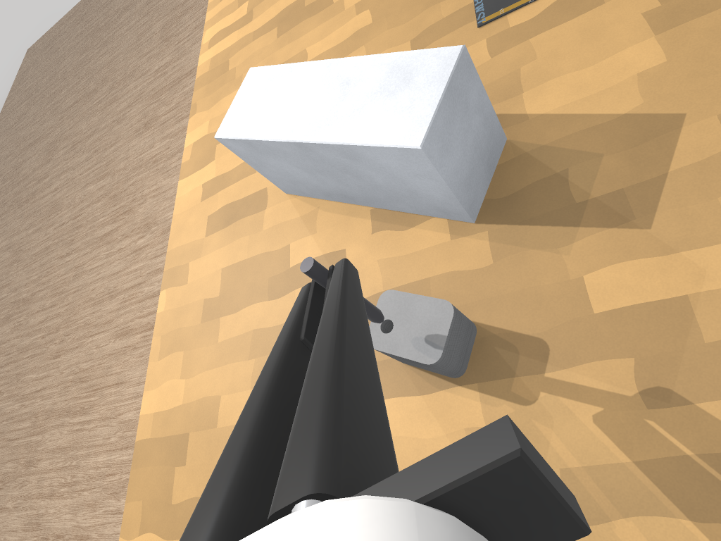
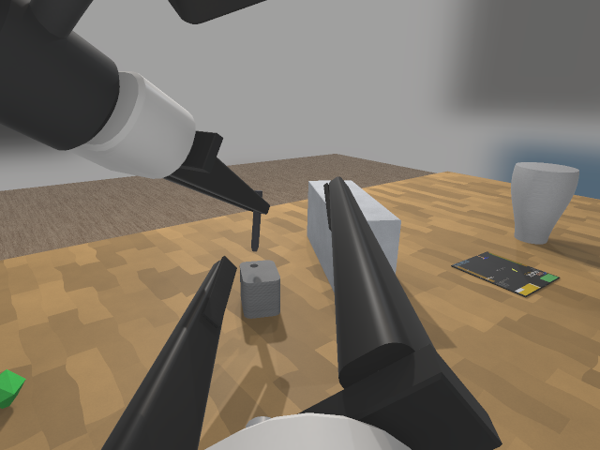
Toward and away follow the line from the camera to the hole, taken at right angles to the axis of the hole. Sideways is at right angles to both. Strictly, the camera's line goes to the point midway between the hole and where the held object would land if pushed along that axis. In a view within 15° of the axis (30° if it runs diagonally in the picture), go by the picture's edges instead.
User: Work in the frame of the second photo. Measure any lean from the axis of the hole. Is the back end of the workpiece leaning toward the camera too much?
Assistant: No
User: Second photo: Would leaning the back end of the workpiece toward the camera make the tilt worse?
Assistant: No
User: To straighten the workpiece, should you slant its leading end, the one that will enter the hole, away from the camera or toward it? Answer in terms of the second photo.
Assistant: away
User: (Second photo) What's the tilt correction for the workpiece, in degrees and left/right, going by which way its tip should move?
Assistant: 5° right
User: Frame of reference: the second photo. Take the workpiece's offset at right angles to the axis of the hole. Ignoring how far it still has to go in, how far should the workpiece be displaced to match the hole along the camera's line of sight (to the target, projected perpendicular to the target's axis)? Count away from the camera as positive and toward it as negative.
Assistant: +5.1 mm
